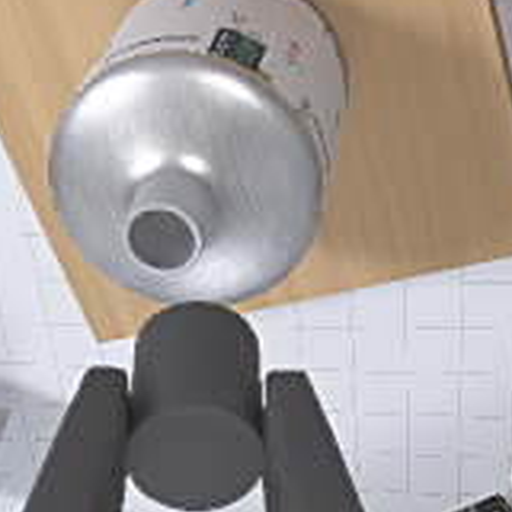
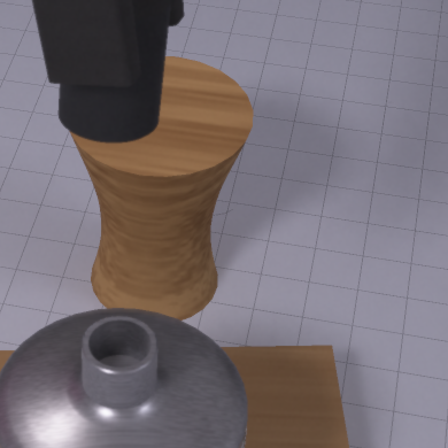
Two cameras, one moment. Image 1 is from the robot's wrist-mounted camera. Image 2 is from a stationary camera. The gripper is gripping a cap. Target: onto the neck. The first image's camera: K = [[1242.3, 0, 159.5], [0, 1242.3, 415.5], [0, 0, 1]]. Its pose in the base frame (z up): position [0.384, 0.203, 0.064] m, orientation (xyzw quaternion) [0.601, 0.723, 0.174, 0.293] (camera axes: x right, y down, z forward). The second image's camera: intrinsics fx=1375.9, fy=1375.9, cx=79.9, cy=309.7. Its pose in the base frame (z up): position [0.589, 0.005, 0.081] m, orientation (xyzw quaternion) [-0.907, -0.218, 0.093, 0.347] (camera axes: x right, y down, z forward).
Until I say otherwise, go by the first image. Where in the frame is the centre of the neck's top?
[161, 239]

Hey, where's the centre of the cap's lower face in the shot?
[196, 352]

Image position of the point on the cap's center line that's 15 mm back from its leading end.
[195, 413]

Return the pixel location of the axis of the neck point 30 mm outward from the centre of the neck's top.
[123, 327]

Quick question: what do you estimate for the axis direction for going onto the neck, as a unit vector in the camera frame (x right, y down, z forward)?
[0.21, -0.60, 0.77]

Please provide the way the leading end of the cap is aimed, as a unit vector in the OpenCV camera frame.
[0.03, -0.62, 0.78]

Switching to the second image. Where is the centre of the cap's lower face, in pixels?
[108, 117]

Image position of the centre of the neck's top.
[119, 343]

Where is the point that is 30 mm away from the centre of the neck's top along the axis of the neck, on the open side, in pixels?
[120, 241]

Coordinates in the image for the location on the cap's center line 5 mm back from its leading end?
[110, 94]

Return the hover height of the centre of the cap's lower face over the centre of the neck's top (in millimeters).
46.0

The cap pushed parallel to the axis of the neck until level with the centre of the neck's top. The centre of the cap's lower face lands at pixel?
[109, 282]

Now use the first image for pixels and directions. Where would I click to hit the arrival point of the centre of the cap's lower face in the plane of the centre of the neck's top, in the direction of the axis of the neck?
[245, 209]

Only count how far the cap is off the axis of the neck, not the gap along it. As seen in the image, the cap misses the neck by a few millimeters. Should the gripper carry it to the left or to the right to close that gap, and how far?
To the left, 12.5 mm

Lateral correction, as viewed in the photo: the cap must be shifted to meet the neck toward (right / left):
Left

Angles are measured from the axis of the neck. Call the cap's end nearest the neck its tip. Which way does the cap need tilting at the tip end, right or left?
Right

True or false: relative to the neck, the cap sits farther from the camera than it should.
False

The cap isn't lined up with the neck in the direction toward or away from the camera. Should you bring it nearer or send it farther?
Farther
